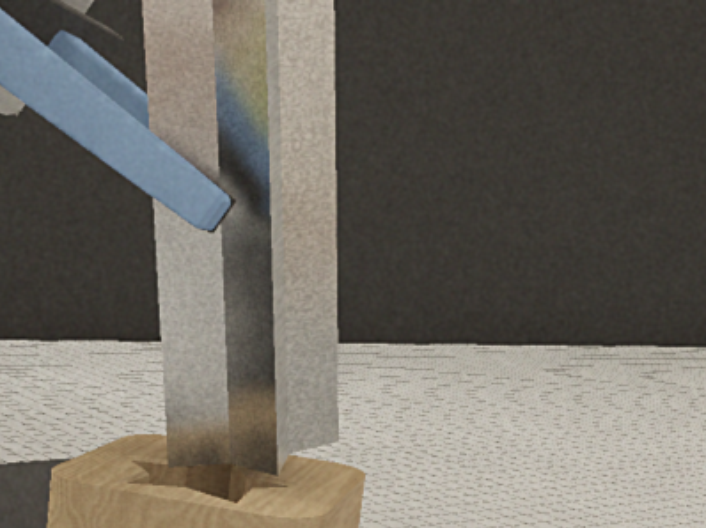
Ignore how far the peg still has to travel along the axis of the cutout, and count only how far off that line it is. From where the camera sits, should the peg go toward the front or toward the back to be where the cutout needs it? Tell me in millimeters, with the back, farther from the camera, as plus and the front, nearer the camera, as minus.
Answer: -11.2 mm

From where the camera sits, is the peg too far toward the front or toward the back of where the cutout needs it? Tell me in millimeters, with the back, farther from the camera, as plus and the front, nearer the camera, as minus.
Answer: +11.2 mm

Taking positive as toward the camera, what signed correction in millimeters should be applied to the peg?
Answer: +11.2 mm

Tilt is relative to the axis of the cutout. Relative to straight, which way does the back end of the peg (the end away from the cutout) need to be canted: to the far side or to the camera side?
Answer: Far side

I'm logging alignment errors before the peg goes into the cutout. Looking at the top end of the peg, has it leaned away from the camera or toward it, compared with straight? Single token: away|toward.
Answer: toward

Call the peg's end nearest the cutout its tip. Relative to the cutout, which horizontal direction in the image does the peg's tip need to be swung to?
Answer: Left

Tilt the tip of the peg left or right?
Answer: Left

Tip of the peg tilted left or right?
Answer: Right

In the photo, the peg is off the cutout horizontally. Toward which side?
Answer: The right side

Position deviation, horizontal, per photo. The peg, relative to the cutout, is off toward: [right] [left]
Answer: Right
